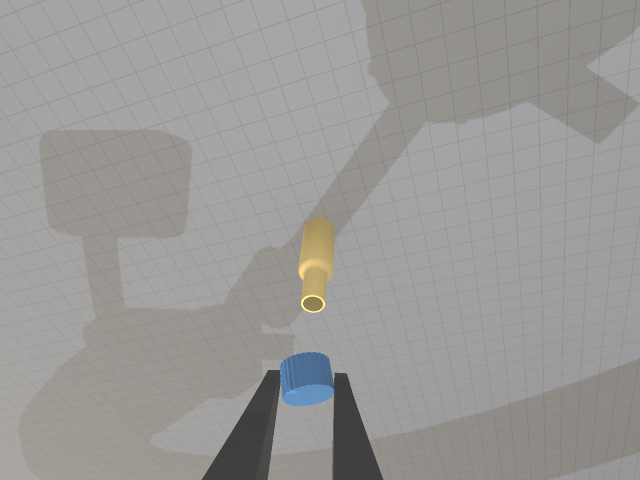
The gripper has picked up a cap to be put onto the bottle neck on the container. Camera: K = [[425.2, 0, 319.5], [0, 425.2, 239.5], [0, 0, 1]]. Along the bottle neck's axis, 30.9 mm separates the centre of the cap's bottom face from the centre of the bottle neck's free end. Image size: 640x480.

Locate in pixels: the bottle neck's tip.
[313, 304]
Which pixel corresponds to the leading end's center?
[304, 364]
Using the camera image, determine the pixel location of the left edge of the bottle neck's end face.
[300, 303]
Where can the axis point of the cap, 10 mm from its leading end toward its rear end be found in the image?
[308, 392]
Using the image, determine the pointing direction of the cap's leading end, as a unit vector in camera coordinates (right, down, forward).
[-0.15, -0.74, 0.65]
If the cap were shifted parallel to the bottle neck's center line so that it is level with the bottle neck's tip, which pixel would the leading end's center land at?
[310, 302]
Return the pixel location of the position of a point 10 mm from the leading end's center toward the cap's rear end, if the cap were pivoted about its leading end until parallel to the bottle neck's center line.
[302, 388]
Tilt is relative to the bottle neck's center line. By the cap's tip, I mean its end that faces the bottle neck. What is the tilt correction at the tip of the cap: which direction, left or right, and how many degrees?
Right, 12°
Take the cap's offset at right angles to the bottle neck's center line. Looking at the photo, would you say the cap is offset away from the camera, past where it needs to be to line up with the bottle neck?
No
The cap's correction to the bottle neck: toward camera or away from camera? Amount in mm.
Away from camera, 1 mm.
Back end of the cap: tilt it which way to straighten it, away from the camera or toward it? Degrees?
Toward the camera, 13°
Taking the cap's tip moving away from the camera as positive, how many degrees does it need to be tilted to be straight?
13°
